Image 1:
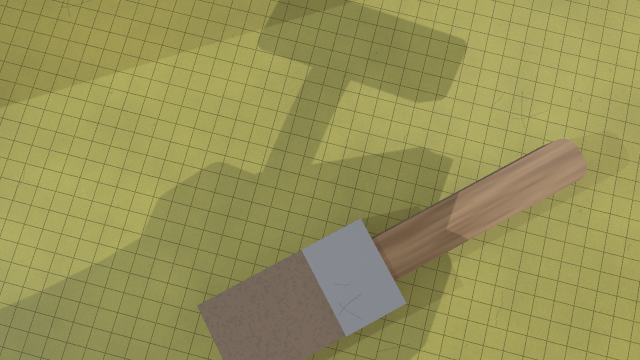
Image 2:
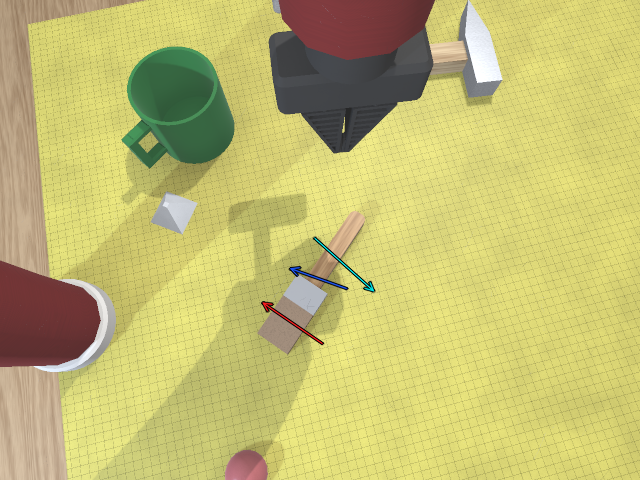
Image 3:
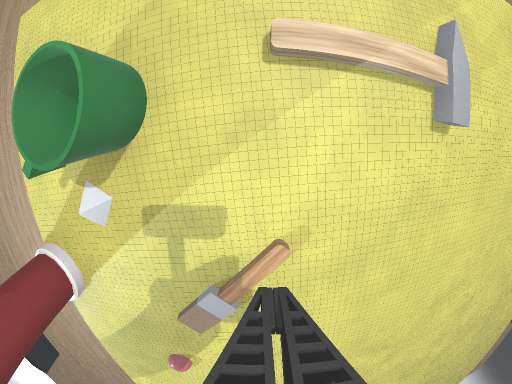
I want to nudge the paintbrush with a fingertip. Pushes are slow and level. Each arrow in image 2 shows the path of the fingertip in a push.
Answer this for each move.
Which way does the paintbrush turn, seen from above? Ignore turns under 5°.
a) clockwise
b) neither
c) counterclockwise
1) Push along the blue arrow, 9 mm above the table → c
